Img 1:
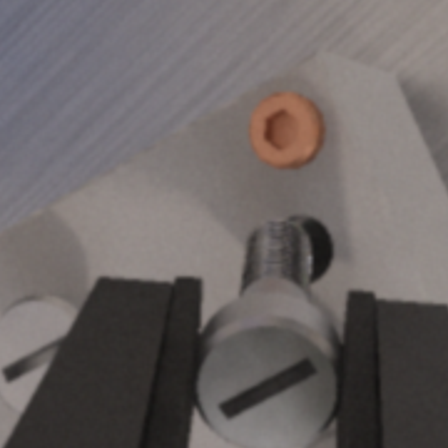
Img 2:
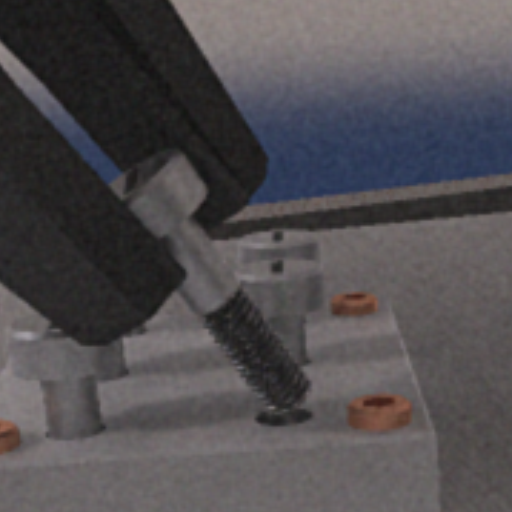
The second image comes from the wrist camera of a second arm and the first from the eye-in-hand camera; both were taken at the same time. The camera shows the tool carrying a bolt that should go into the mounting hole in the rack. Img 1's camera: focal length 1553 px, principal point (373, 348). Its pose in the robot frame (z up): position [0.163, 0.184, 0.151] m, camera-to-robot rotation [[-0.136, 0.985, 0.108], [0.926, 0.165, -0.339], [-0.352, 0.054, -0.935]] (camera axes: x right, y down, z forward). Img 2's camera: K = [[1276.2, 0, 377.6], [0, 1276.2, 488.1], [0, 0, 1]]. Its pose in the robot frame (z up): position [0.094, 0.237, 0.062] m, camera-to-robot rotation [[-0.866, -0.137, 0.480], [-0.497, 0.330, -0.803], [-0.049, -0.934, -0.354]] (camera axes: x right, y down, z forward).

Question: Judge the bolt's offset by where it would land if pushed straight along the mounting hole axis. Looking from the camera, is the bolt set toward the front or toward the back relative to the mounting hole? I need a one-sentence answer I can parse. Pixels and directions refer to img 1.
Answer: It is set toward the back.
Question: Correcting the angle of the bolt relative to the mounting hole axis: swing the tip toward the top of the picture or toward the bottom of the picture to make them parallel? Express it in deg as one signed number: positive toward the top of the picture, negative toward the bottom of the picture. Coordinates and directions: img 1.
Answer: -21
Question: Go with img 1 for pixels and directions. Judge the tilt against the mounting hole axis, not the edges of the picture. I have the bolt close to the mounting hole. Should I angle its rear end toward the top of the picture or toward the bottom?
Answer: Top
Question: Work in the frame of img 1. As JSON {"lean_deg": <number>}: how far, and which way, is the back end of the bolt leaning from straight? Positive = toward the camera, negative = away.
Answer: {"lean_deg": 23}
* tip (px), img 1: (278, 247)
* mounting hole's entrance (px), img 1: (301, 250)
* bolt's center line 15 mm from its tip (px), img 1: (273, 314)
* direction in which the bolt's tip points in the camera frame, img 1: [-0.03, -0.42, 0.91]
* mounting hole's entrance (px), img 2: (284, 416)
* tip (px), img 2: (291, 399)
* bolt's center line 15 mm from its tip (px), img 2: (211, 290)
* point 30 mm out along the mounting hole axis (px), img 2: (261, 130)
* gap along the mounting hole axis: 1.5 mm
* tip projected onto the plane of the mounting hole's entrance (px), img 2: (292, 412)
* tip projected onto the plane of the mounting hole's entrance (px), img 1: (285, 247)
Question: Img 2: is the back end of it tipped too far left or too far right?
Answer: left
